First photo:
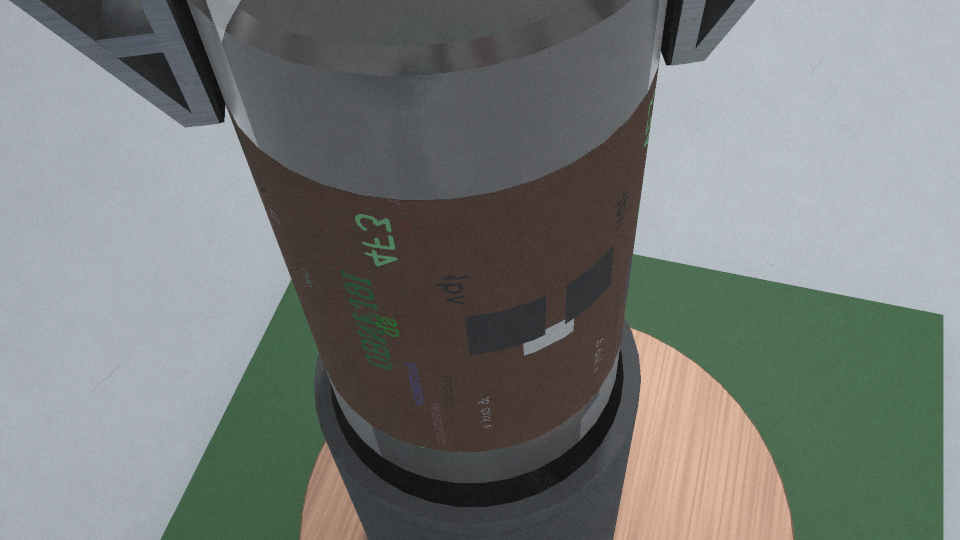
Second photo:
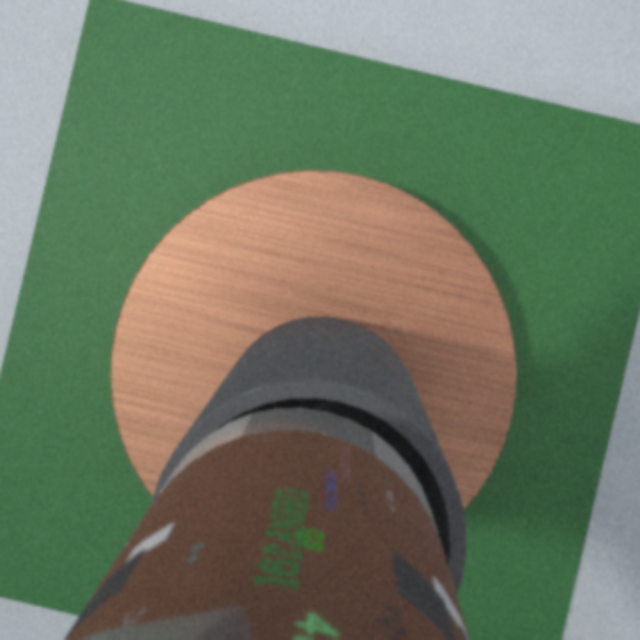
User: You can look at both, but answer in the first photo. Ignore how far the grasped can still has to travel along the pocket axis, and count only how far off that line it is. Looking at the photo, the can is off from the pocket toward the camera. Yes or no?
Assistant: No
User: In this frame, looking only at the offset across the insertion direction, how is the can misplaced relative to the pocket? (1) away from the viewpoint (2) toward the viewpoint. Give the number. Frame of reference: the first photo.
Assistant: 1
